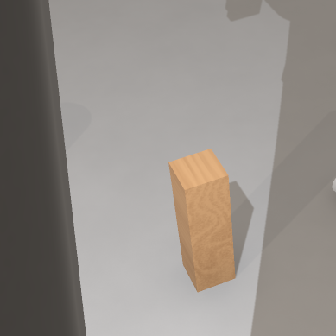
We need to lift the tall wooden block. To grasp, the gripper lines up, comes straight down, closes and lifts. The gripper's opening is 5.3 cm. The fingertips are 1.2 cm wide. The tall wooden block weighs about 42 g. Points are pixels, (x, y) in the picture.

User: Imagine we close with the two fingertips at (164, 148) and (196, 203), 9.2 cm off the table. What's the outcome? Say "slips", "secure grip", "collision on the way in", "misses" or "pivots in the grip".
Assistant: secure grip
